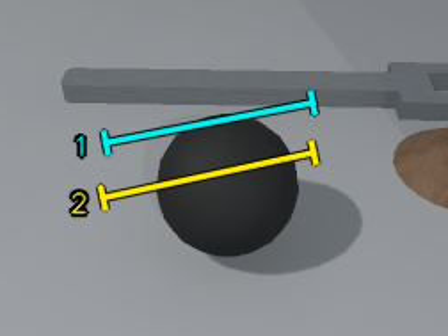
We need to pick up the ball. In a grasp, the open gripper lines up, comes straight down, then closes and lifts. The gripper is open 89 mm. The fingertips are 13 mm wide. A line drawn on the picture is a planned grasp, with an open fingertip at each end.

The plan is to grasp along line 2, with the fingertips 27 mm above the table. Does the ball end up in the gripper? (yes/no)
yes
